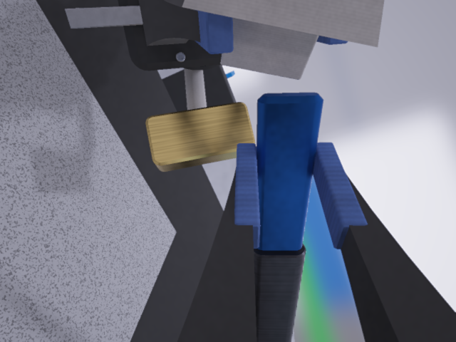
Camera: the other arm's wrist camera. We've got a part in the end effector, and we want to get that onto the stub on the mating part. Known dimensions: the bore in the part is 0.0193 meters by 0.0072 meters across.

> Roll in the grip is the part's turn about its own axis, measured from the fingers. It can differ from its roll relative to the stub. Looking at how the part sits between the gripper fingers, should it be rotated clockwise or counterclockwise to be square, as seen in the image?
Counterclockwise

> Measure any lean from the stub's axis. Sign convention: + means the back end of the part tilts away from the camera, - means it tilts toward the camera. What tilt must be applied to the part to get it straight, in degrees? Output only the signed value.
+20

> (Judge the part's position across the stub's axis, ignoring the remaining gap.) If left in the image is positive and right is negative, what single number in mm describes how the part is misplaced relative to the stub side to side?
+9 mm

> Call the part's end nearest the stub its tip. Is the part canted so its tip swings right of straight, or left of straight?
Left

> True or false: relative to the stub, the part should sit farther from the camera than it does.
False
